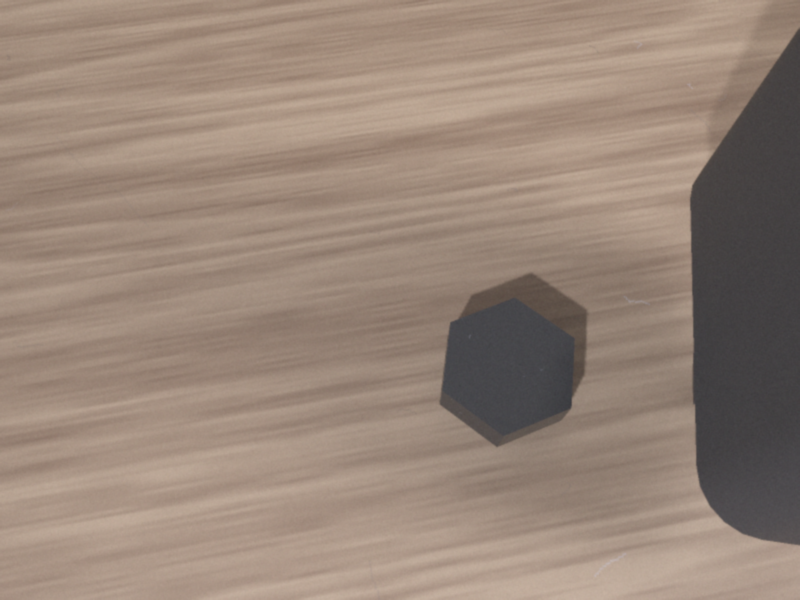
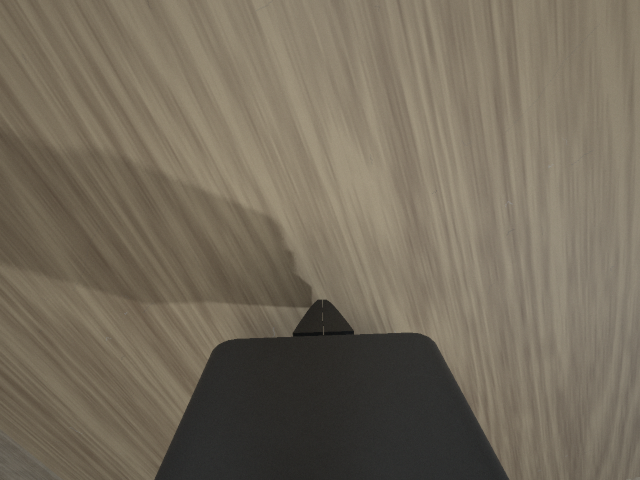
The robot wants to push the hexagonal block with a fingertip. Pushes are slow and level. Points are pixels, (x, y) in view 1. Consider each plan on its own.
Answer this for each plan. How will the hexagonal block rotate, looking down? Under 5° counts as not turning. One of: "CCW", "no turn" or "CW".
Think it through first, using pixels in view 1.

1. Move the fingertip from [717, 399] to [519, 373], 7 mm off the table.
Center of mass: [506, 371]
The line of the push goes through the center of mass.
That leaves almost no lever to turn it.
Answer: no turn

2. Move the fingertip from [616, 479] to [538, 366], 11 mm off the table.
Center of mass: [506, 371]
Looking along the push, its line passes 9 mm right of the center of mass.
Pushing on the right turns it counterclockwise.
Answer: CCW

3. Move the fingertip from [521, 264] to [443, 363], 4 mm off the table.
Center of mass: [506, 371]
Looking along the push, its line passes 18 mm right of the center of mass.
Pushing on the right turns it counterclockwise.
Answer: CCW
